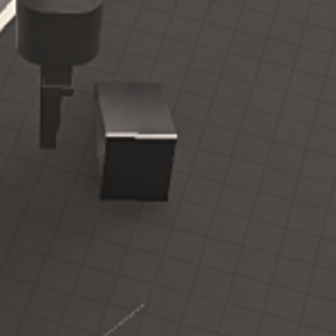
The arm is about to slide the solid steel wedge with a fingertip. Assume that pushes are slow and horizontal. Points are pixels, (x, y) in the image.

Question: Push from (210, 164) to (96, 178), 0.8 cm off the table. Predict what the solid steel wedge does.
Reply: It slides, and turns clockwise by about 45° (seen from above).
